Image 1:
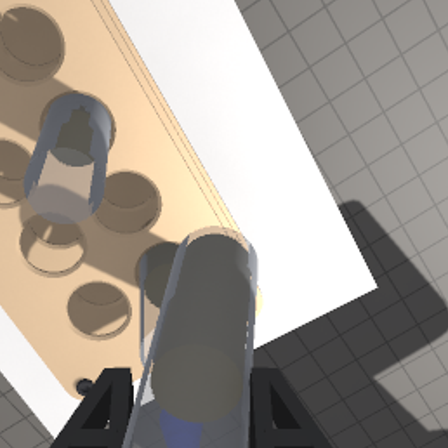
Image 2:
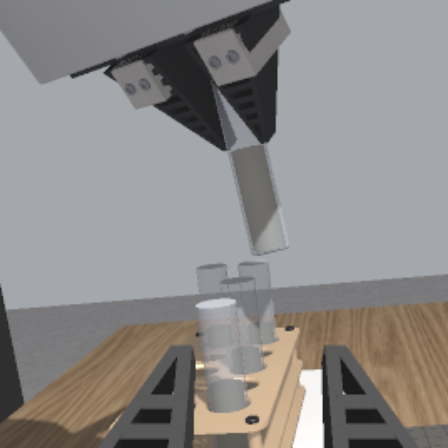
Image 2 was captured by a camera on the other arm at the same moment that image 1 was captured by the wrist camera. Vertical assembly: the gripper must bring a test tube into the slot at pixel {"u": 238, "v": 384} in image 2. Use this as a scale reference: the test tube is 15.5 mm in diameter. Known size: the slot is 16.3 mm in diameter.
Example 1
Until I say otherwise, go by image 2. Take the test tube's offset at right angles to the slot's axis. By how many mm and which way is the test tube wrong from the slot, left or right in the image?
19.4 mm right
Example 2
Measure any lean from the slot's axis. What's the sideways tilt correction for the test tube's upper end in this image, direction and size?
Right, 7°
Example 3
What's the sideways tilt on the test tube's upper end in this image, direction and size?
Left, 7°
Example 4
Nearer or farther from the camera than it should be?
nearer
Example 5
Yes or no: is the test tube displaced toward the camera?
Yes
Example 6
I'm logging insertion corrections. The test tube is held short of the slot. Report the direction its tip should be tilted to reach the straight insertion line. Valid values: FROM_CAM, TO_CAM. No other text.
FROM_CAM
